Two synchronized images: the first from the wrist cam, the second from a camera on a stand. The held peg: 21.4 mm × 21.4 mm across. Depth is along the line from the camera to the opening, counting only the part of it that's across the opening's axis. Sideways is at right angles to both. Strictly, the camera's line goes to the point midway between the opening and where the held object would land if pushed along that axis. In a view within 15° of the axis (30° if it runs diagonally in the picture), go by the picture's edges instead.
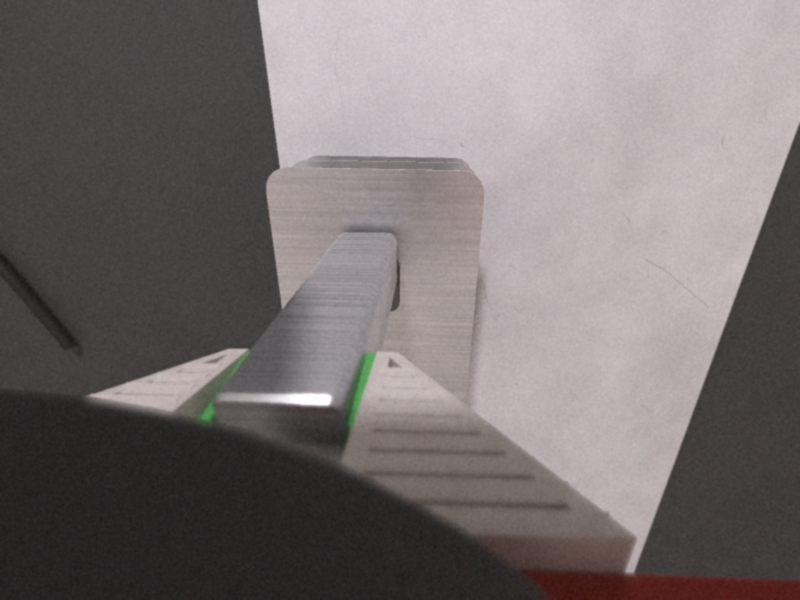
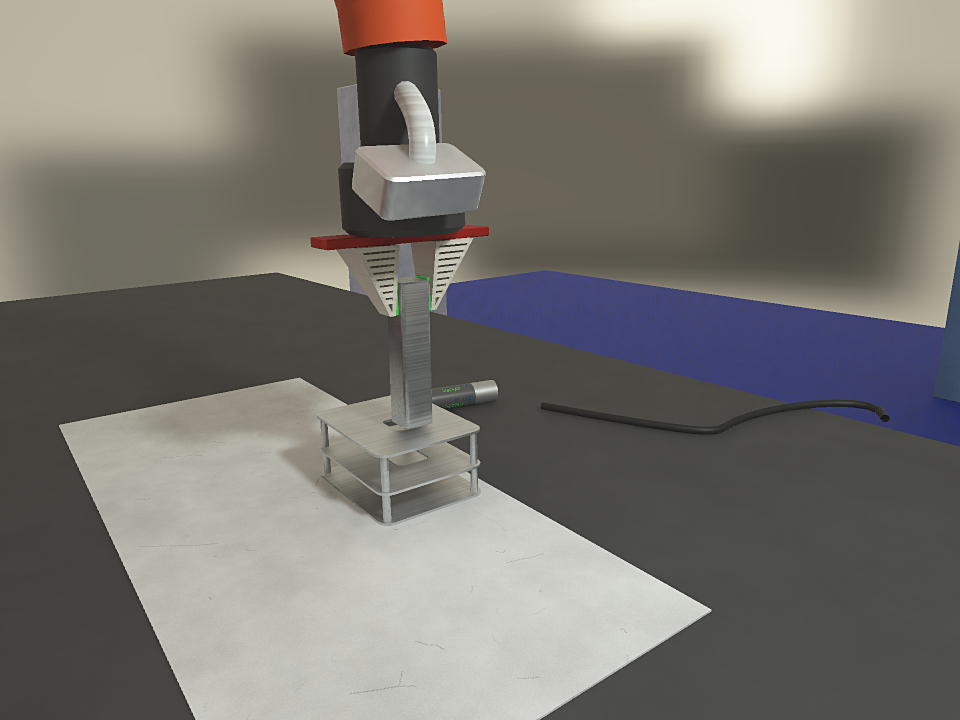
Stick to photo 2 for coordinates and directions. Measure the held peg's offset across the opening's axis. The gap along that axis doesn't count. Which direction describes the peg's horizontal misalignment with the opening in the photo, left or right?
Right
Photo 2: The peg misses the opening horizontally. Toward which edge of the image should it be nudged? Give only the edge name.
left
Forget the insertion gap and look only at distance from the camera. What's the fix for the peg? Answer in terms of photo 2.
Move it away from the camera.
